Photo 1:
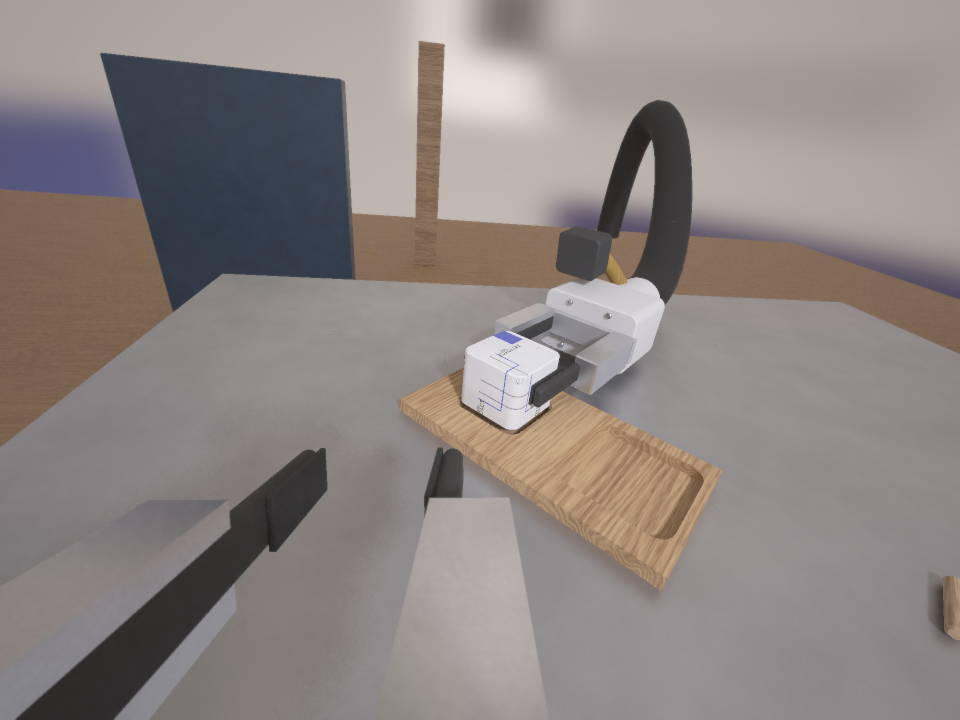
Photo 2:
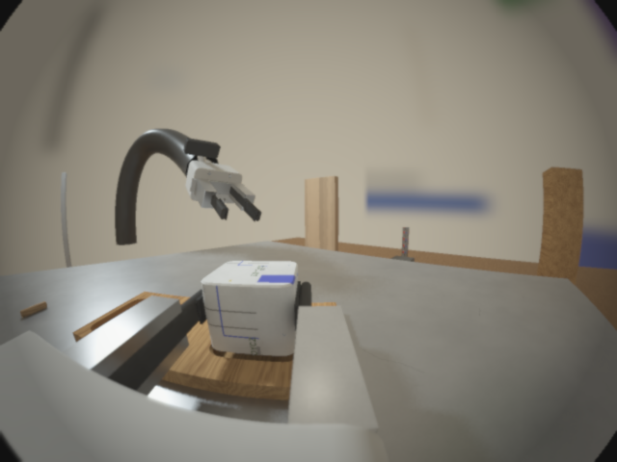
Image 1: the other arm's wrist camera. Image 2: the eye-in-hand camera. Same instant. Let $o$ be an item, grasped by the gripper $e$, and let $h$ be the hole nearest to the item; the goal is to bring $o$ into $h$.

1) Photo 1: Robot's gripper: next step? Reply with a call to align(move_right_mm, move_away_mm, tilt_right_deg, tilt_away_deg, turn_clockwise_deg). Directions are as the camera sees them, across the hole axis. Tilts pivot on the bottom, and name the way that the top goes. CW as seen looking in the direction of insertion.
align(-0.2, 0.4, 0, 0, 0)
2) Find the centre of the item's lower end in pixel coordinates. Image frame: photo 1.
(505, 402)
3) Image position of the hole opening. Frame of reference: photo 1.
(505, 403)
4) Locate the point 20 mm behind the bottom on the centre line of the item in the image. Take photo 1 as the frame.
(509, 377)
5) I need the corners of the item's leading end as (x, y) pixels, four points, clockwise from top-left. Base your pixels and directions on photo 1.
(458, 400), (500, 377), (551, 403), (512, 432)
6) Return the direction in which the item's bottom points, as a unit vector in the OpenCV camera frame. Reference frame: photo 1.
[-0.09, 0.87, 0.48]
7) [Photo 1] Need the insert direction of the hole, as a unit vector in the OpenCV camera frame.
[-0.09, 0.87, 0.48]
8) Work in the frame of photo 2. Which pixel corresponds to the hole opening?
(259, 334)
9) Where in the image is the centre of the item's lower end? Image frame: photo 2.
(258, 332)
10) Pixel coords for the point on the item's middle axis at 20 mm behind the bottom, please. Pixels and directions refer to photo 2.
(256, 303)
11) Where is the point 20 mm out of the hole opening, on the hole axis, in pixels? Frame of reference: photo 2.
(256, 305)
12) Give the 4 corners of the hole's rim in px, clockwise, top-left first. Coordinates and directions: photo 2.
(233, 315), (300, 317), (297, 360), (208, 353)
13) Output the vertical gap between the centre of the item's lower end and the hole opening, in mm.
1.3
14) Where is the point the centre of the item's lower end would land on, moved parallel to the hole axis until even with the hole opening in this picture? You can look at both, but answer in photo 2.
(259, 334)
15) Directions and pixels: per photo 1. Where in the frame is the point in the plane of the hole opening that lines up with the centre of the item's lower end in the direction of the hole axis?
(505, 403)
